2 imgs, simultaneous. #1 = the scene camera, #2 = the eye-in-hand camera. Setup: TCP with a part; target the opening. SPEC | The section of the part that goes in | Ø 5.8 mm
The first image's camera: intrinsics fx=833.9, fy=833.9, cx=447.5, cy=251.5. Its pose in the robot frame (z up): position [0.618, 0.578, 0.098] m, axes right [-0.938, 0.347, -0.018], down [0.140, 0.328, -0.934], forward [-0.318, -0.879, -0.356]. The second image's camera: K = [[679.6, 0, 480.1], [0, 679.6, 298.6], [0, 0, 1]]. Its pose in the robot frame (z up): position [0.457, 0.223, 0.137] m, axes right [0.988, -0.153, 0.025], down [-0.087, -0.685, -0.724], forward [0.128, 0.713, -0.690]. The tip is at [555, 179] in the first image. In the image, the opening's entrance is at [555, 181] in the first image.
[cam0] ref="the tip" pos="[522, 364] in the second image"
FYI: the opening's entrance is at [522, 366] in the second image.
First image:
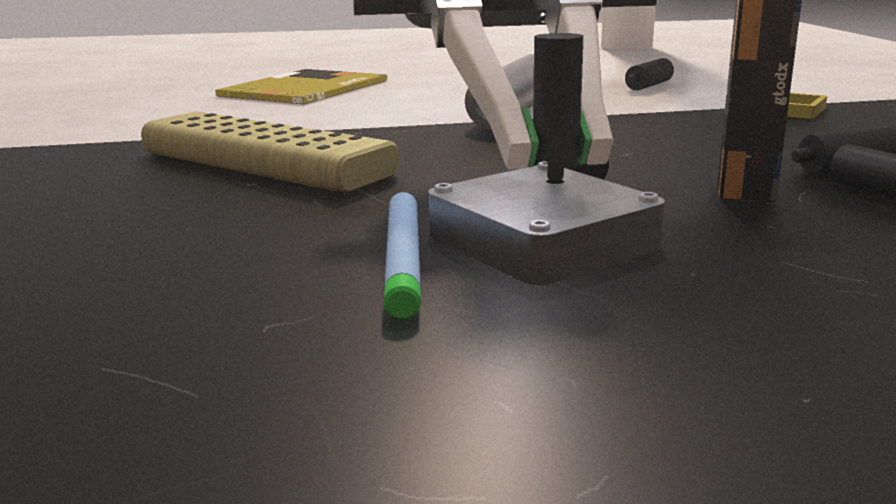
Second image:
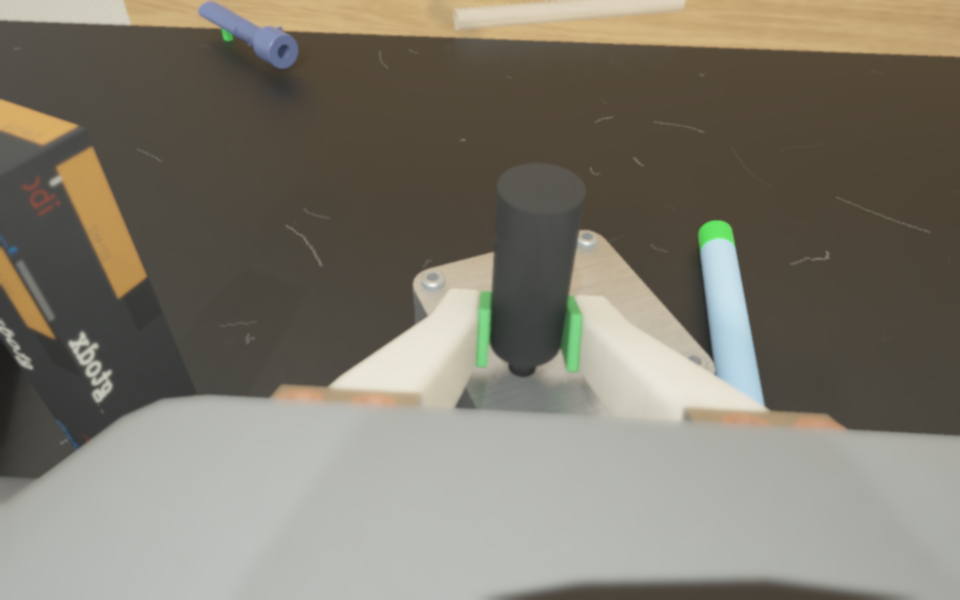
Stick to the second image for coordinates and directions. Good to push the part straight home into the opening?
Yes. It's lined up and straight, so guide it straight in.
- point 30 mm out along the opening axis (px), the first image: [557, 96]
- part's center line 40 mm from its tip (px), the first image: [558, 64]
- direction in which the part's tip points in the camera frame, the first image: [0.02, 0.93, 0.36]
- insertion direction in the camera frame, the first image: [0.02, 0.93, 0.36]
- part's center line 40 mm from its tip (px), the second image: [537, 228]
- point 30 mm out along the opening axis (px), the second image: [532, 269]
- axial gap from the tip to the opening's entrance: 1 mm
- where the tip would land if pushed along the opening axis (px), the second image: [522, 366]
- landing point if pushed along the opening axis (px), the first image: [555, 181]
